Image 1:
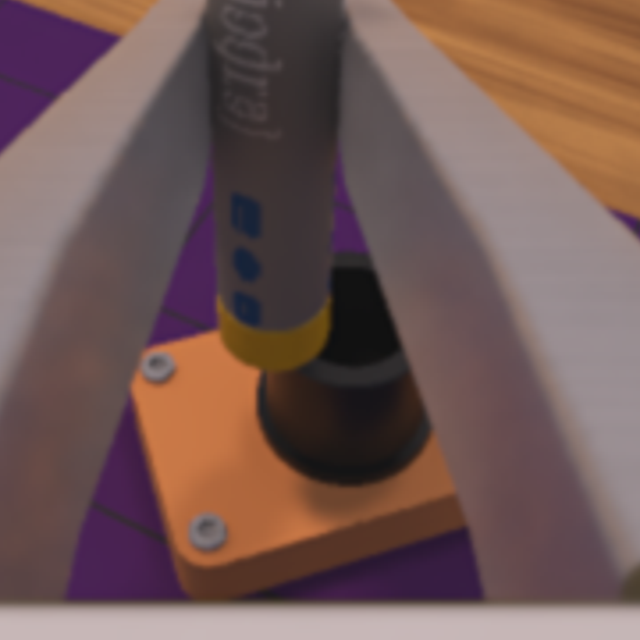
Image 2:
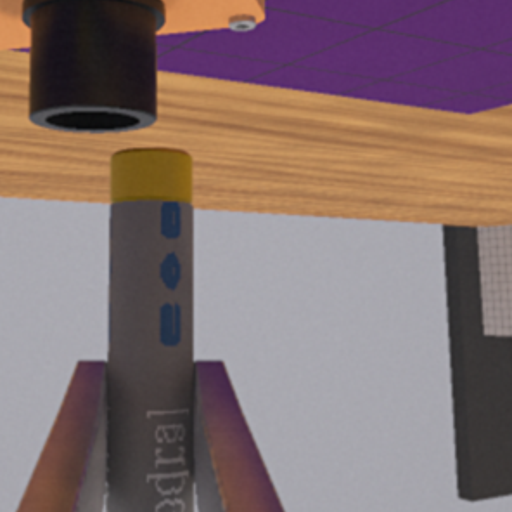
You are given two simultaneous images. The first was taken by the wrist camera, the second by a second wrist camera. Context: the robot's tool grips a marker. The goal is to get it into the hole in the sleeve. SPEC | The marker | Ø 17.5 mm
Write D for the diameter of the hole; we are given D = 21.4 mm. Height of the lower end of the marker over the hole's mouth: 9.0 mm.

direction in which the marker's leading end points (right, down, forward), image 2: [0.00, -0.99, 0.16]
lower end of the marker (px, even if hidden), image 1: [273, 328]
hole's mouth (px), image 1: [351, 314]
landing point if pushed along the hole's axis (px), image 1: [273, 363]
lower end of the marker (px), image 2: [151, 153]
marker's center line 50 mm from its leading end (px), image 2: [150, 399]
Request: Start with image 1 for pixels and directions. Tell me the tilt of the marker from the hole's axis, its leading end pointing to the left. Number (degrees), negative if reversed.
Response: 0
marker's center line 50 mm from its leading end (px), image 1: [274, 96]
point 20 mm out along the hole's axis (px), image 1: [355, 236]
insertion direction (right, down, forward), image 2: [0.00, -0.99, 0.16]
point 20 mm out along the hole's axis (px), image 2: [91, 210]
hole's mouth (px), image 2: [92, 121]
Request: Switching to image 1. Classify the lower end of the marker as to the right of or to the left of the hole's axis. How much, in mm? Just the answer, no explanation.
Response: left, 13 mm
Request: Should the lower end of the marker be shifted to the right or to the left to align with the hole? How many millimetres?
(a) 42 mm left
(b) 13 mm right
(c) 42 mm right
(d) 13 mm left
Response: b
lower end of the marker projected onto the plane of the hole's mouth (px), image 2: [151, 111]
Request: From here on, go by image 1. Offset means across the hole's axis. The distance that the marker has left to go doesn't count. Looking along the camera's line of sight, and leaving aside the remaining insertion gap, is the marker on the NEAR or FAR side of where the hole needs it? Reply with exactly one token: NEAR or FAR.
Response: NEAR
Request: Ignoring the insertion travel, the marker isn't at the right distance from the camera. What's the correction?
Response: Move it farther from the camera.
